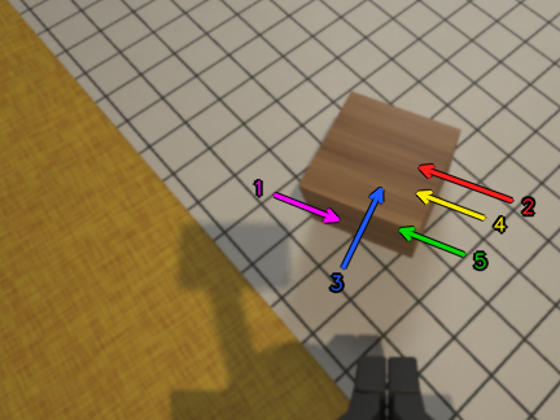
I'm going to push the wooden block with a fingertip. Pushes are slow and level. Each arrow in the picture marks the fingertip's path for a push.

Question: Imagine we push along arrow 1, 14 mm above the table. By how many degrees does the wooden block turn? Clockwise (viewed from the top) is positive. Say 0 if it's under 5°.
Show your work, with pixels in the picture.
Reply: The push goes from (275, 195) to (336, 219).
In the picture, it goes mostly right.
The center of mass is at (382, 177).
The push's line passes below the center of mass.
Pushing right, below the center of mass, turns it counterclockwise.
Answer: -28
